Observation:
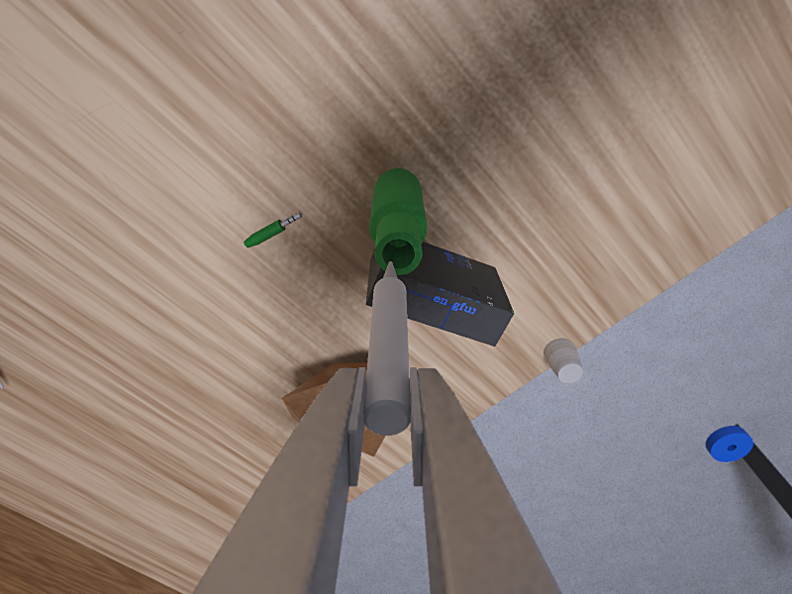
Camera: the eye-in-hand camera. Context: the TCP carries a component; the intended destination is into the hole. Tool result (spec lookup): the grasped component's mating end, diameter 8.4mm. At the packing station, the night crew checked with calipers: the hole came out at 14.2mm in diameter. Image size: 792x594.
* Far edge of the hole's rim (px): (398, 268)
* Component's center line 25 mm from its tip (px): (389, 290)
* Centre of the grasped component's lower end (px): (390, 263)
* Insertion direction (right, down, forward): [0.00, -0.49, 0.87]
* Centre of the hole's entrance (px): (398, 254)
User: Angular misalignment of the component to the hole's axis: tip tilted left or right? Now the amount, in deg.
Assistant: 0°
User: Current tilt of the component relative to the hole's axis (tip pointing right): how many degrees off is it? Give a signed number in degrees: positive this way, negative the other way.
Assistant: 0
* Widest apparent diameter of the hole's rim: 32 px
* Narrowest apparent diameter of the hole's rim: 30 px
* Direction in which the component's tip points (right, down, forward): [0.00, -0.49, 0.87]
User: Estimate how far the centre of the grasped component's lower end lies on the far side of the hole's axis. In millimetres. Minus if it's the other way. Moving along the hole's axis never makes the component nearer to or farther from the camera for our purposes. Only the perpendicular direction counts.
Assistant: 2.1
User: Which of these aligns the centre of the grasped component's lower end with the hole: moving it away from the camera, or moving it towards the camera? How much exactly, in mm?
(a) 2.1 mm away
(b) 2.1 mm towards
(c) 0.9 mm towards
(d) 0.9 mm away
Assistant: b
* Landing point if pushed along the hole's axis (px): (390, 258)
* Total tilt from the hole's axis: 0°
